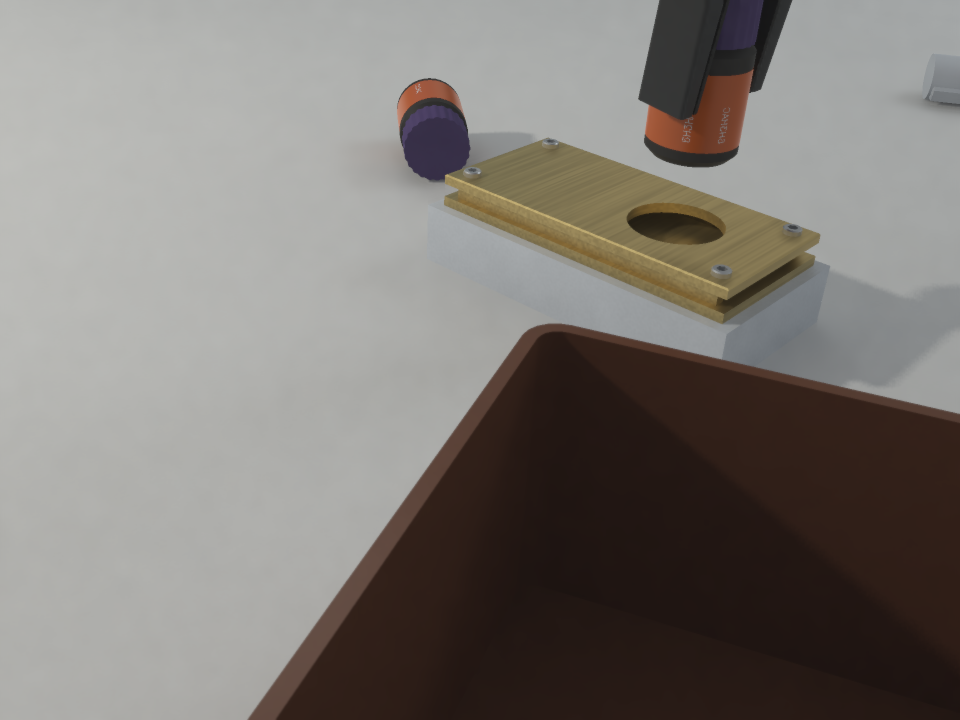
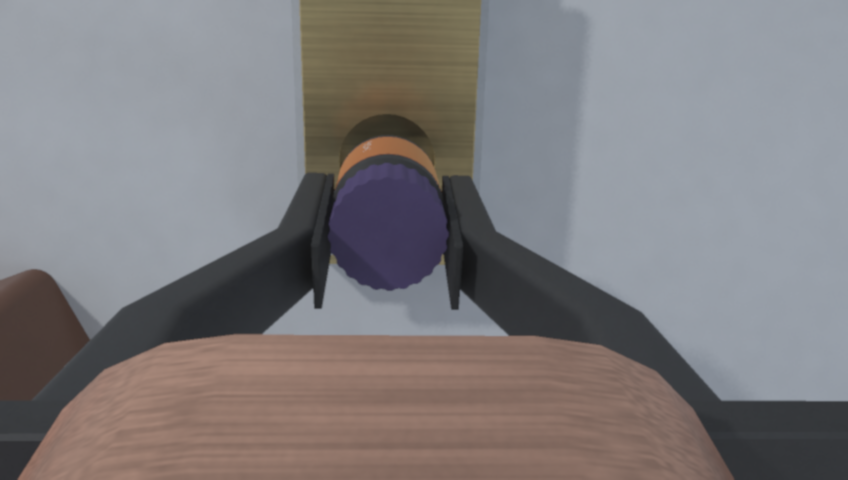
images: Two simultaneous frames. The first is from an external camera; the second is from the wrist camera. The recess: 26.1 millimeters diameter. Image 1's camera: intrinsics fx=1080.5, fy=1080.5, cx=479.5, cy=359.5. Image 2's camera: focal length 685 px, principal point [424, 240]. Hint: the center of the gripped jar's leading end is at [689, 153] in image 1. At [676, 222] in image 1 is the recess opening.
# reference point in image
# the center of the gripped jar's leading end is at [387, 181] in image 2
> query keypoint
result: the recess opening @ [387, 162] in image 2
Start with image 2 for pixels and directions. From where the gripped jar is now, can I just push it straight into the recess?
Yes. It's lined up and straight, so push it straight in.
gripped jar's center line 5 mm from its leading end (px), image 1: [692, 134]
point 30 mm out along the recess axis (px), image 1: [693, 112]
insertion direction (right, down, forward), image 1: [-0.05, 0.85, 0.53]
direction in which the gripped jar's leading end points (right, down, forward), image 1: [-0.05, 0.85, 0.53]
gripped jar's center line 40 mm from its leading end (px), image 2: [388, 233]
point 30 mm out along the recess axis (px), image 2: [386, 190]
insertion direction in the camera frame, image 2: [-0.05, -0.32, 0.95]
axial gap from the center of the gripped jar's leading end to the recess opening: 19.5 mm
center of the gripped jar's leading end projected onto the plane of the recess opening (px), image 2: [388, 164]
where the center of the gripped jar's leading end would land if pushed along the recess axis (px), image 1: [678, 223]

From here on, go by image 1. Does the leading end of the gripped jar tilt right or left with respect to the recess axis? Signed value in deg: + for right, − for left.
-0.3

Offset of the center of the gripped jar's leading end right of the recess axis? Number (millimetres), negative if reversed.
0.6

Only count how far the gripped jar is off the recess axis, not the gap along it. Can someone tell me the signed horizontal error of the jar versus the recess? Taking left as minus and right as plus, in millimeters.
+0.6 mm
